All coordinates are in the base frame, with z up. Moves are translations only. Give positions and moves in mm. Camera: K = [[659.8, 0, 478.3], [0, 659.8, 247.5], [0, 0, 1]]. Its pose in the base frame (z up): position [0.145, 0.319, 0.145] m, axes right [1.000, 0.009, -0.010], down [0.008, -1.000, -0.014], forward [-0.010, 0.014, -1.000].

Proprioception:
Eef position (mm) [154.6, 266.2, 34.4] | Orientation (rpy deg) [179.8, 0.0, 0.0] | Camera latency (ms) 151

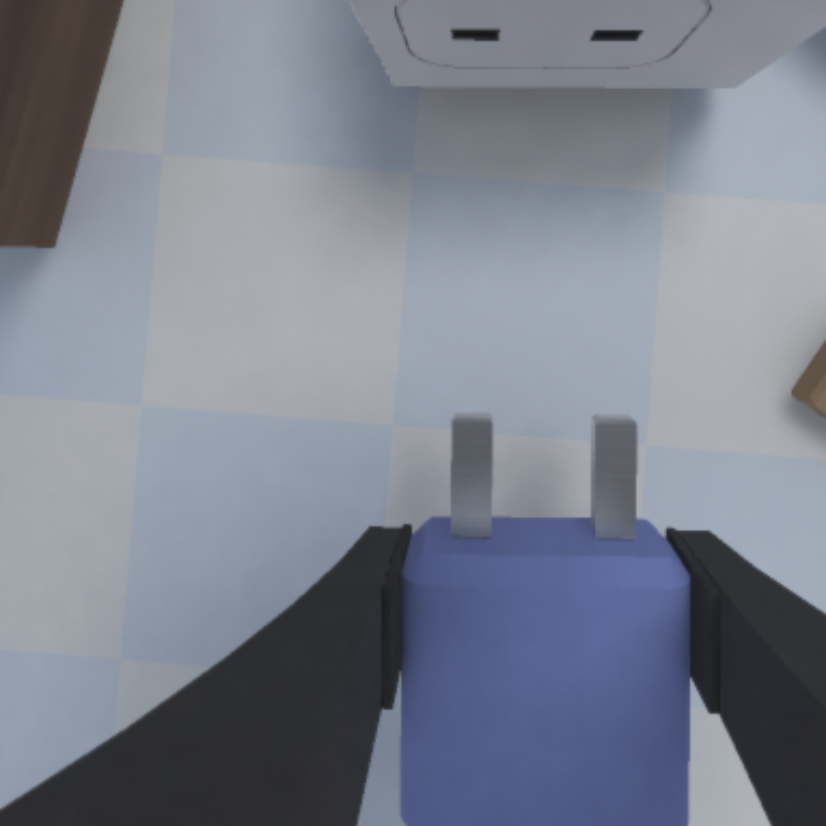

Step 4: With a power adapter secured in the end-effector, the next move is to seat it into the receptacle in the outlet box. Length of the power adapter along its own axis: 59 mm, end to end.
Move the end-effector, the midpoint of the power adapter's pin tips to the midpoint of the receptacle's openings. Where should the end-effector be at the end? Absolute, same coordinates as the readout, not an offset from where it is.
[154.6, 325.8, 34.6]
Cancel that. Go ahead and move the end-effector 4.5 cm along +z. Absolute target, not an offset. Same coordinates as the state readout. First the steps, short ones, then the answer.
Now at [154.6, 266.2, 34.4]
Move by [0.0, 0.0, 45.0]
x: 154.6 + 0.0 = 154.6
y: 266.2 + 0.0 = 266.2
z: 34.4 + 45.0 = 79.4
So: [154.6, 266.2, 79.4]
